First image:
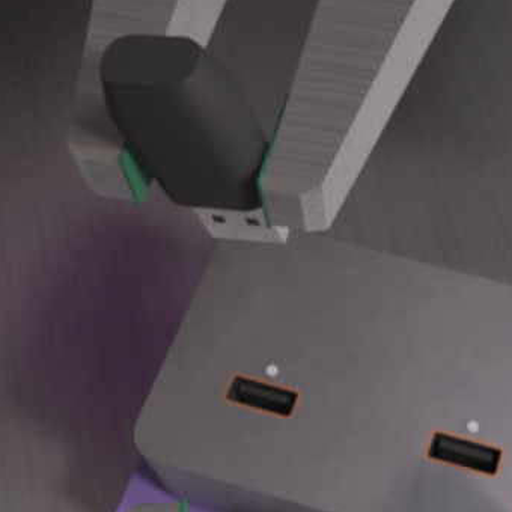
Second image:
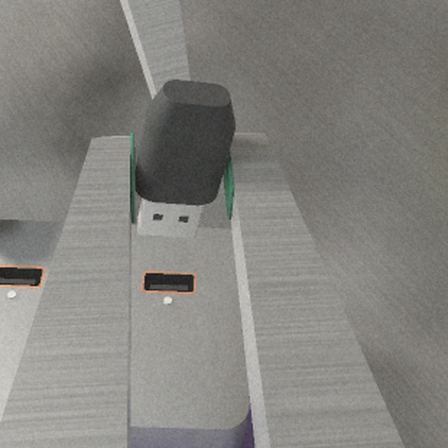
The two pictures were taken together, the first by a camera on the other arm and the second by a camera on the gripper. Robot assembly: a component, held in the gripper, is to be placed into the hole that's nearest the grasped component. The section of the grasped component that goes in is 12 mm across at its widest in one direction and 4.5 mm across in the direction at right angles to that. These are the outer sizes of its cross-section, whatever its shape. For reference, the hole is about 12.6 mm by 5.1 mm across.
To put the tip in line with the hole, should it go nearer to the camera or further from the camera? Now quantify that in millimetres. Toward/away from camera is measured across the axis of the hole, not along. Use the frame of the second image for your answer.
Further, 11 mm
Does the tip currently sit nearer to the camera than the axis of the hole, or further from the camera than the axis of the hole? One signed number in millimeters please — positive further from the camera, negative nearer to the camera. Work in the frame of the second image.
-11
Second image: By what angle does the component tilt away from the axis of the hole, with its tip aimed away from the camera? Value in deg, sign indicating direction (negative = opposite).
-6
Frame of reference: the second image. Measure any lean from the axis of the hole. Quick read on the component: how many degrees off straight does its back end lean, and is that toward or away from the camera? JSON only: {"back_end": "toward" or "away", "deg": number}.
{"back_end": "away", "deg": 6}
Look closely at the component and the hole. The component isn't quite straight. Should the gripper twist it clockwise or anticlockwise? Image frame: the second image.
clockwise
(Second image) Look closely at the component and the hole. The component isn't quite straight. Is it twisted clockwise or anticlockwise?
anticlockwise
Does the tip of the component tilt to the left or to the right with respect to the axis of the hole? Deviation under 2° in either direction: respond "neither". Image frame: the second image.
Left
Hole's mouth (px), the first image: (262, 396)
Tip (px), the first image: (252, 228)
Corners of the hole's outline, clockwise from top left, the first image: (235, 375), (299, 393), (289, 417), (224, 399)
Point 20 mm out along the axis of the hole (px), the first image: (243, 344)
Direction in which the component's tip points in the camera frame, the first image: [0.17, 0.33, 0.93]
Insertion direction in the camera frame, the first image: [0.01, 0.39, 0.92]
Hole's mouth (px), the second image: (169, 282)
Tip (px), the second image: (166, 228)
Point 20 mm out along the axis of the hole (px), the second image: (169, 235)
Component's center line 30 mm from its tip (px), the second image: (191, 119)
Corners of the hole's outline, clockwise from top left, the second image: (145, 272), (194, 274), (193, 292), (143, 290)
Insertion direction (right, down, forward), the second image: [-0.05, 0.74, 0.67]
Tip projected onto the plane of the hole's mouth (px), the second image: (165, 321)
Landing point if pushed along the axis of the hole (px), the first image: (283, 345)
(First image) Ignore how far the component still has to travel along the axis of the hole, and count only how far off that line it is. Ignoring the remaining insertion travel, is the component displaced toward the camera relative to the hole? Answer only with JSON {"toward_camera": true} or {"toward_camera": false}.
{"toward_camera": false}
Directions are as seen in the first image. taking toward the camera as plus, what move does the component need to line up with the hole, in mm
+9 mm
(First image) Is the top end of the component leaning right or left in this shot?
Left.
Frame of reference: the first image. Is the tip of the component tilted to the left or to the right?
The tip is tilted to the right.
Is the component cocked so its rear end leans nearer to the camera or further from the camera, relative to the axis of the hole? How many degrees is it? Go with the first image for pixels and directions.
0°
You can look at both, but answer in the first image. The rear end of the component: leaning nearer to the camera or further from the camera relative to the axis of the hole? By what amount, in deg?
0°
